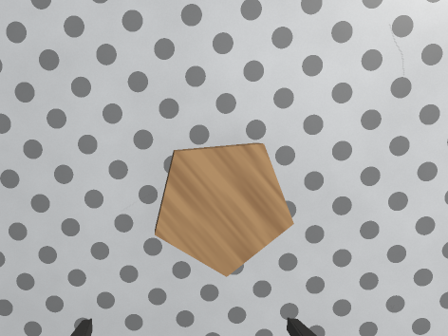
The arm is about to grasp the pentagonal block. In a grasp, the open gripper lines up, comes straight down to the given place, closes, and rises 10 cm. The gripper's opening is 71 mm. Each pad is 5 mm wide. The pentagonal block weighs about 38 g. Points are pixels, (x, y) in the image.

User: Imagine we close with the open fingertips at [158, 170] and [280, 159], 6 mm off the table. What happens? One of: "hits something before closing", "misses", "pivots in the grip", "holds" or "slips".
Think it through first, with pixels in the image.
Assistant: Way in: clear.
The fingers overlap it by 9 mm from their tips.
Width at the pads: 57 mm
Once gripped, the pads press on it about 20° from head-on.
Weight: about 38 g
Center of mass: [220, 204], 23 mm horizontally from the middle of where it's gripped
The pads can hold that.
Answer: holds
